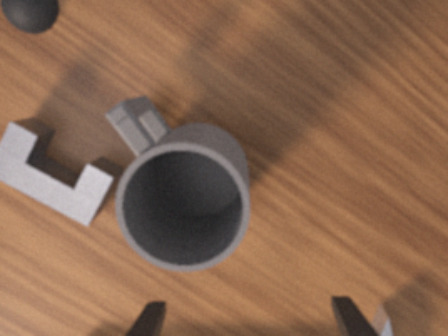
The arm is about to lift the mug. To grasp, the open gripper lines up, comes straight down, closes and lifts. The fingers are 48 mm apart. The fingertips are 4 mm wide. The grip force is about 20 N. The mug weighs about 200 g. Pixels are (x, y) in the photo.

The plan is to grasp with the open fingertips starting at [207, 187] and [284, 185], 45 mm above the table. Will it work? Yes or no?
Yes
